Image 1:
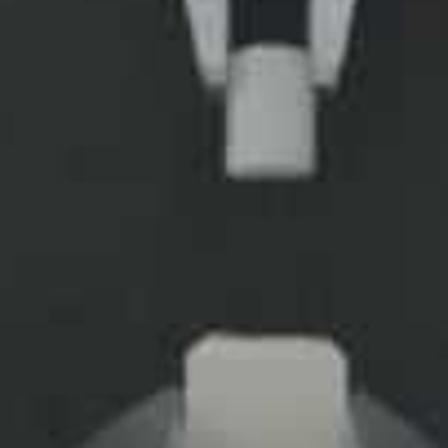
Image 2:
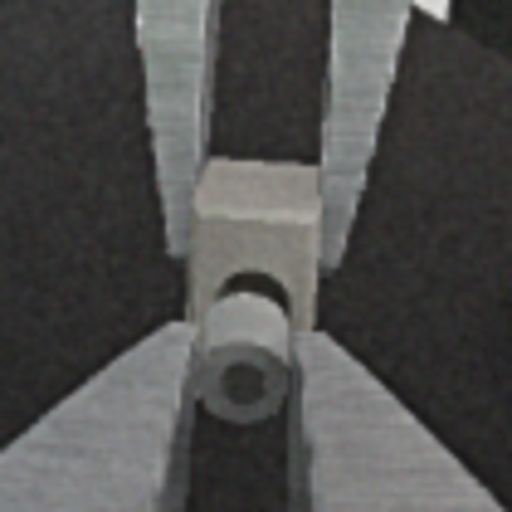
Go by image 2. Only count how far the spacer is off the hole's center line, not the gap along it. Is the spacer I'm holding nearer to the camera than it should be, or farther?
It's nearer than it should be.
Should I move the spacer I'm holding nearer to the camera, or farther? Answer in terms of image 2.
I should move it farther.
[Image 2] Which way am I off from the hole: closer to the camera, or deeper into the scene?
Closer to the camera.
